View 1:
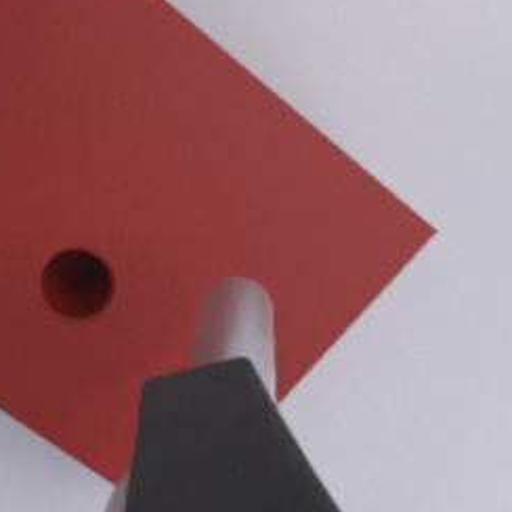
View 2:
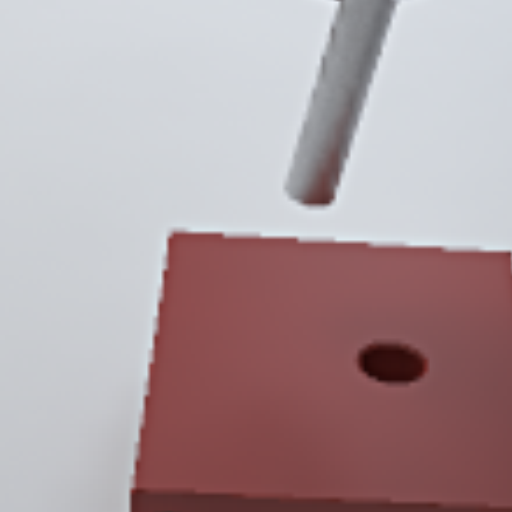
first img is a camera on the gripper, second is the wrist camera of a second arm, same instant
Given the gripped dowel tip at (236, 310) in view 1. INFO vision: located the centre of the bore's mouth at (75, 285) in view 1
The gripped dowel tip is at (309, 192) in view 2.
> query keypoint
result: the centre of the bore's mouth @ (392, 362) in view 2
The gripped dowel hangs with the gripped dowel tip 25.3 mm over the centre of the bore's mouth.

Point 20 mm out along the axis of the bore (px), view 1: (67, 326)
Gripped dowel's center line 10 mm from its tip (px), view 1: (233, 343)
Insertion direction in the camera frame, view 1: [-0.01, -0.33, 0.94]
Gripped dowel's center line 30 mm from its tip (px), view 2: (352, 51)
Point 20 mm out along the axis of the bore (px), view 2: (404, 268)
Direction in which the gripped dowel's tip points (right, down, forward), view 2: [-0.28, 0.82, 0.50]
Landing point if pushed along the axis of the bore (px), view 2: (298, 308)
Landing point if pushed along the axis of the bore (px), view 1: (214, 261)
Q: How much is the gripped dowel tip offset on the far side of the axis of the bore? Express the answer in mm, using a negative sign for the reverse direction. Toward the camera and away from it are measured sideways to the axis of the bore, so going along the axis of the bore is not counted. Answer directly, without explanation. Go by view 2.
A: 14.1
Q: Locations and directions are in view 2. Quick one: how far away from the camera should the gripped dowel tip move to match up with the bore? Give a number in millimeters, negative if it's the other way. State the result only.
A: -14.1
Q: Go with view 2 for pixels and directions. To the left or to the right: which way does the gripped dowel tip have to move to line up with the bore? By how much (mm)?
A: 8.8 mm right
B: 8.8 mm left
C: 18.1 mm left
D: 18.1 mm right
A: D
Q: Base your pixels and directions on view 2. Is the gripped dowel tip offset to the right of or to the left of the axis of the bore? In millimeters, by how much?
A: Left, 18.1 mm
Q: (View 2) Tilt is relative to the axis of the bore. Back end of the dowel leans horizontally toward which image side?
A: Right
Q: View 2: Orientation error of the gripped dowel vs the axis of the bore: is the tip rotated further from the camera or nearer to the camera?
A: Further
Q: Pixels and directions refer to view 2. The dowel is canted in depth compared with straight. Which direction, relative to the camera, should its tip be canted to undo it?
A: Toward the camera
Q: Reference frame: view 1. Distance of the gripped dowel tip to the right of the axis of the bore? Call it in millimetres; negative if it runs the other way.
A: 22.9
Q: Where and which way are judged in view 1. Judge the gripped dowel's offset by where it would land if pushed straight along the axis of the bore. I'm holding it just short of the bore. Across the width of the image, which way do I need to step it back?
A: To the left.
